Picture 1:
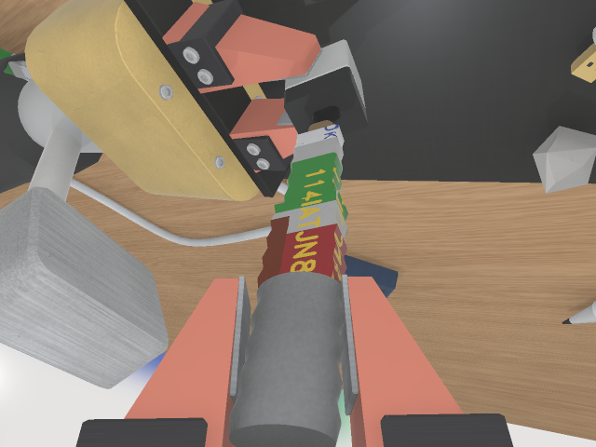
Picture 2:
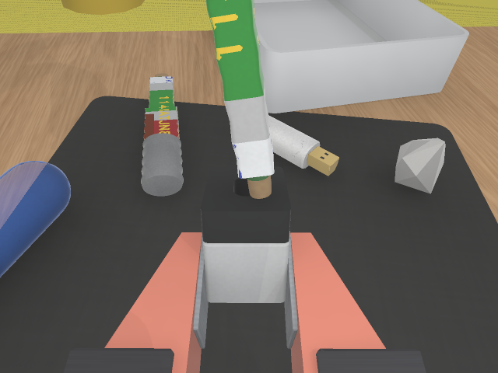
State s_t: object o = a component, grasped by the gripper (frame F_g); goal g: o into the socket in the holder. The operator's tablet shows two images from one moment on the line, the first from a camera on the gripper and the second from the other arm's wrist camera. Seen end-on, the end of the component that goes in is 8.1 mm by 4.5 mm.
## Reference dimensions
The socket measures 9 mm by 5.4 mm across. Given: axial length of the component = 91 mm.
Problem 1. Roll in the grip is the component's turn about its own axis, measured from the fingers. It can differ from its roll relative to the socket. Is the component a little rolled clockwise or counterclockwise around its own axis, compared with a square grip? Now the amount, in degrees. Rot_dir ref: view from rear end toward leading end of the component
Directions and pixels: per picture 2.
counterclockwise, 20.5 degrees

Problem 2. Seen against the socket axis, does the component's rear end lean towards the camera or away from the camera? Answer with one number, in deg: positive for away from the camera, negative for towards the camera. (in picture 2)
-2.2

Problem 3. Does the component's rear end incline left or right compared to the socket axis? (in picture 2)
left

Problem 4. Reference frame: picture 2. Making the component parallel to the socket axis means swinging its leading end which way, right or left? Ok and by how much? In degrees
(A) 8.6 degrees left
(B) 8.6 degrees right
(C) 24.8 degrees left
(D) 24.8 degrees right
A

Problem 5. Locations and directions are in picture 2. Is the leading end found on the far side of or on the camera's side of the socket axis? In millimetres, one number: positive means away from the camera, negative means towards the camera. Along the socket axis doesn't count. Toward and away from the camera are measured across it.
-2.8

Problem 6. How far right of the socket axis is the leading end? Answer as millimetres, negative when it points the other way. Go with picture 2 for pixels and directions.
3.1

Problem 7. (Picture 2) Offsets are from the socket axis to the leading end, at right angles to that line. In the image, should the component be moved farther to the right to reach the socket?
No
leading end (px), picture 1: [321, 128]
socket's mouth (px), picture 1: [326, 115]
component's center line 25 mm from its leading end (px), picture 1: [315, 177]
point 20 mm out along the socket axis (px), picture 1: [328, 160]
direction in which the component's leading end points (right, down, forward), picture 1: [0.11, -0.67, 0.73]
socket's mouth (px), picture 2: [246, 186]
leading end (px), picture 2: [260, 189]
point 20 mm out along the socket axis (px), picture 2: [245, 92]
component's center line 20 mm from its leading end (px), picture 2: [246, 93]
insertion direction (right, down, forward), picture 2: [0.00, 0.89, 0.45]
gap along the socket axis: 0.8 mm
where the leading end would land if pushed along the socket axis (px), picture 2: [260, 192]
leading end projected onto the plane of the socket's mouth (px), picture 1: [321, 126]
